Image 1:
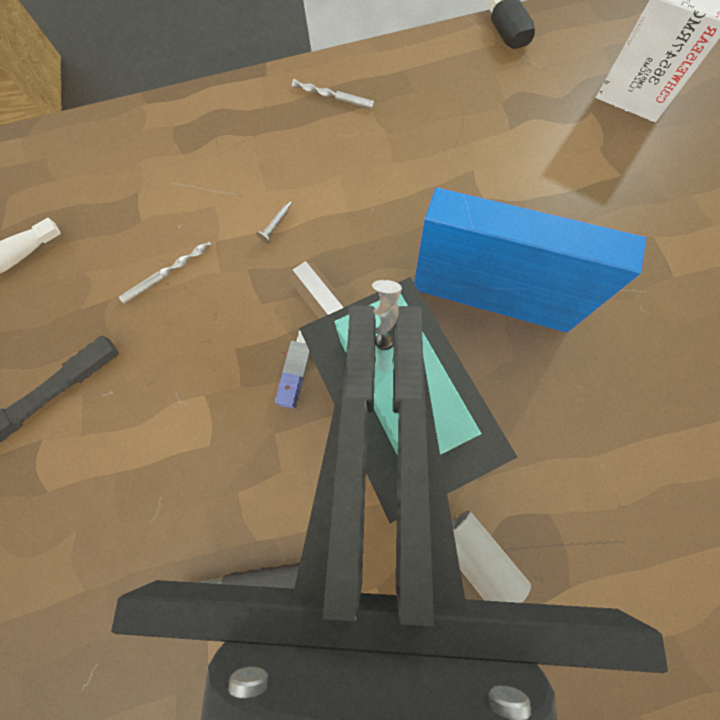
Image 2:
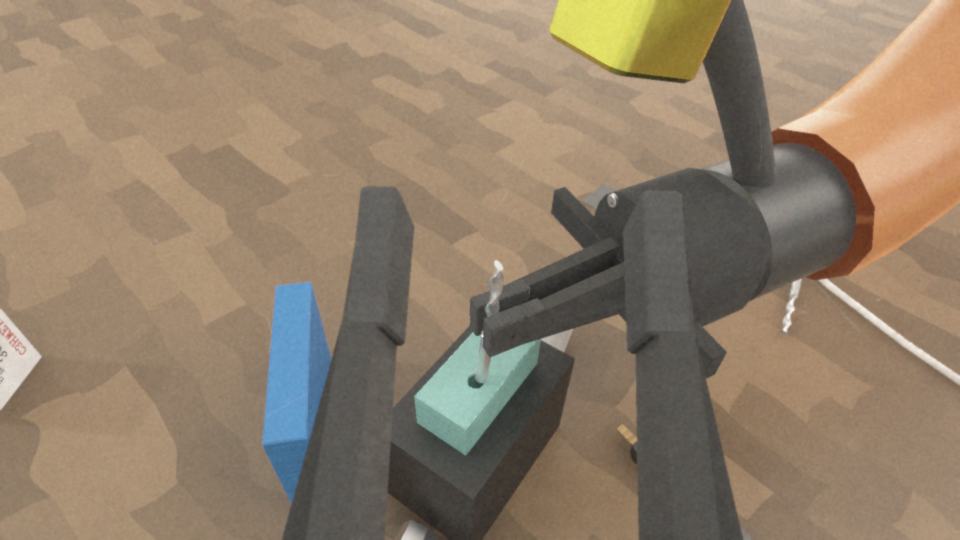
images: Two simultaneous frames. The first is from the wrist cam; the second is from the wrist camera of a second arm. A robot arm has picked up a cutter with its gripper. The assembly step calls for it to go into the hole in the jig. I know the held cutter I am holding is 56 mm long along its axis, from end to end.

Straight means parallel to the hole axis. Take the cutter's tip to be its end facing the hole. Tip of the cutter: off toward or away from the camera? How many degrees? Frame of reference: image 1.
Away, 4°

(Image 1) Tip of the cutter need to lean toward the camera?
Yes

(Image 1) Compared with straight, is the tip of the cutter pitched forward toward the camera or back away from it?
The tip is pitched back away from the camera.

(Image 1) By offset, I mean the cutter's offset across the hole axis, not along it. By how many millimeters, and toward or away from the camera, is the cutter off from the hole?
2.3 mm toward the camera.

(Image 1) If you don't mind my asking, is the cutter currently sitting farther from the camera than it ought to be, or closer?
closer

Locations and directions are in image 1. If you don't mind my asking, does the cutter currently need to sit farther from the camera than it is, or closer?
farther
